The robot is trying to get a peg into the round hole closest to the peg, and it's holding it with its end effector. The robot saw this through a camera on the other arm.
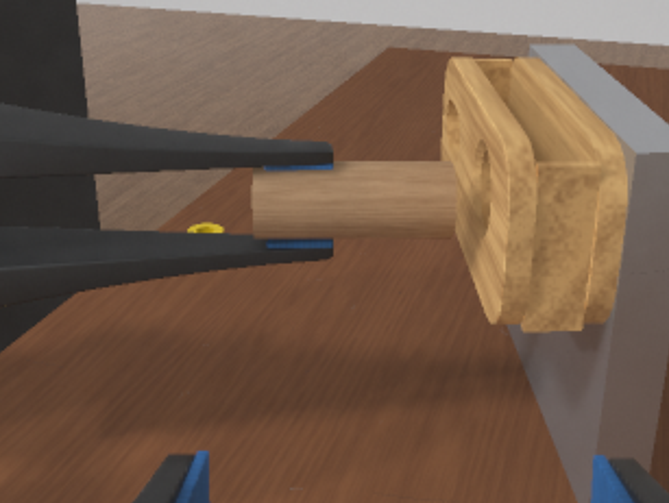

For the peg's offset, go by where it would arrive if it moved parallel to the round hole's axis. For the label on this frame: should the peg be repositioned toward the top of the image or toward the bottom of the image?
Top
